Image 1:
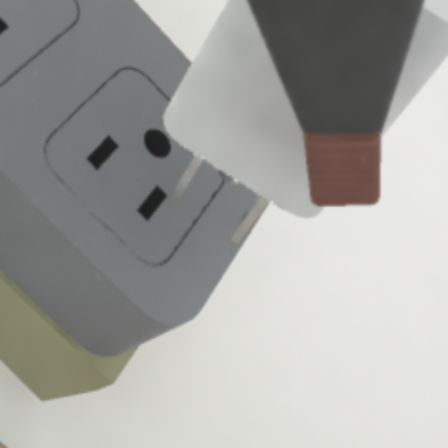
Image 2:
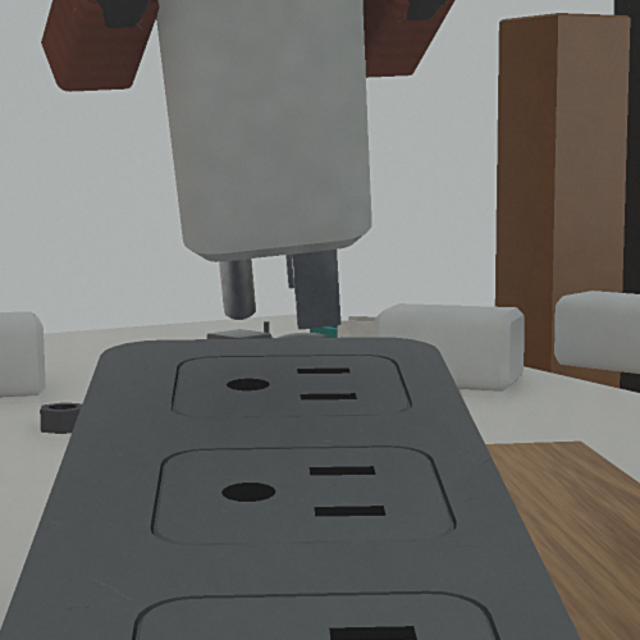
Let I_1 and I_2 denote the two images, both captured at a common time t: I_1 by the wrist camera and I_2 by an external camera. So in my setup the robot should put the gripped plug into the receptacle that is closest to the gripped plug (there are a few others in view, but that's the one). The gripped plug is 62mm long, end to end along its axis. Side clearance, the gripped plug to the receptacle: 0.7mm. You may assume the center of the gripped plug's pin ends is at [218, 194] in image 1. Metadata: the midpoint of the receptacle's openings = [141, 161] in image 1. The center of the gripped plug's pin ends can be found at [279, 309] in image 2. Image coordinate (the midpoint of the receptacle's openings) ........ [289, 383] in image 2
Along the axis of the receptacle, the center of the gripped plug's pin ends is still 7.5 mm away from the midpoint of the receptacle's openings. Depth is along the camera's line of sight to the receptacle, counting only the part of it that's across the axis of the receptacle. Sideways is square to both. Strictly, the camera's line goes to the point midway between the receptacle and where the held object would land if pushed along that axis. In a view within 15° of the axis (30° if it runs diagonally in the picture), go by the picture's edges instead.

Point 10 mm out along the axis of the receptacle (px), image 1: [170, 138]
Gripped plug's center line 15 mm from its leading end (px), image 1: [253, 142]
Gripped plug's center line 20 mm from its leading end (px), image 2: [269, 186]
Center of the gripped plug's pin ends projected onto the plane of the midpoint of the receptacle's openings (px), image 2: [280, 358]
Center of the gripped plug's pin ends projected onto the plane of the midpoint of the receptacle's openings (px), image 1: [195, 209]
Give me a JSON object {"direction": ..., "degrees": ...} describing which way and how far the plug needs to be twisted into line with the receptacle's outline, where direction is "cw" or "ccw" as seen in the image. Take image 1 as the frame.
{"direction": "cw", "degrees": 3.9}
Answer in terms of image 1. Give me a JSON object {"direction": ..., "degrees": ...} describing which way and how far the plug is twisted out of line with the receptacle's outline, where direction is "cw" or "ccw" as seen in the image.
{"direction": "ccw", "degrees": 3.9}
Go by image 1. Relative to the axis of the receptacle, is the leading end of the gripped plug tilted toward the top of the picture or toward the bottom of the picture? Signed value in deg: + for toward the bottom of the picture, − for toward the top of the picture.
15.7
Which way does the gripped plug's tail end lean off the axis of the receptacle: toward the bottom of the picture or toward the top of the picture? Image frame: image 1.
Up
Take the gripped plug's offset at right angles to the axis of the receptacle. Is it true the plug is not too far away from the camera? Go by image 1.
No
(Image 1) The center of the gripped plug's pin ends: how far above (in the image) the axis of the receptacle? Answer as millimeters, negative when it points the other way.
-13.0
